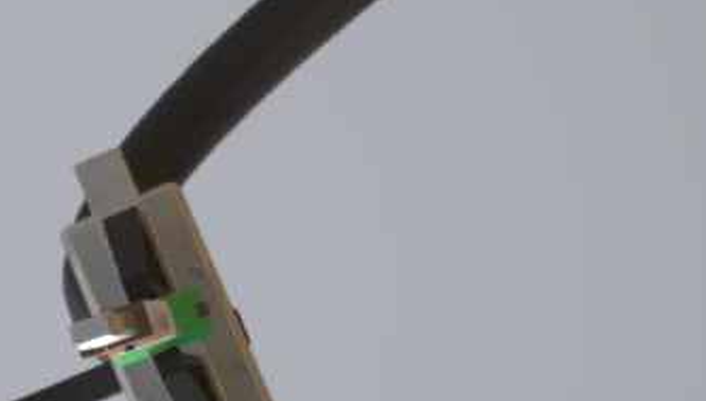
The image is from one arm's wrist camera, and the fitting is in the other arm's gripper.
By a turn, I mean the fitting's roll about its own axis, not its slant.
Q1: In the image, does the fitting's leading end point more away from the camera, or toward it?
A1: toward
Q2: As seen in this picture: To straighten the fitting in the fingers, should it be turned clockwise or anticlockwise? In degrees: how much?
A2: anticlockwise, 4°
